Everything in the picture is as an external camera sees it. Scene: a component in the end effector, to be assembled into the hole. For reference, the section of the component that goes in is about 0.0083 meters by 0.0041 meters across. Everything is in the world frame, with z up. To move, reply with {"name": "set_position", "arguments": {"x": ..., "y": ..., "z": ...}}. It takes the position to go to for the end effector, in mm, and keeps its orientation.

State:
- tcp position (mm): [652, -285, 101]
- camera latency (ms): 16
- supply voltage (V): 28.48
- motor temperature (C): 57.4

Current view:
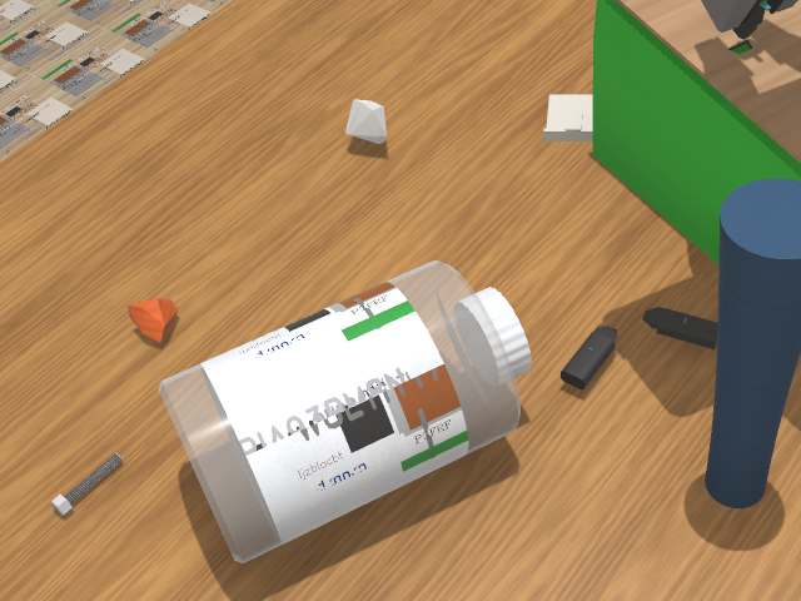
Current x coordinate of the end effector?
652 mm
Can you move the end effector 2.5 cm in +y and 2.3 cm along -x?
{"name": "set_position", "arguments": {"x": 629, "y": -260, "z": 101}}
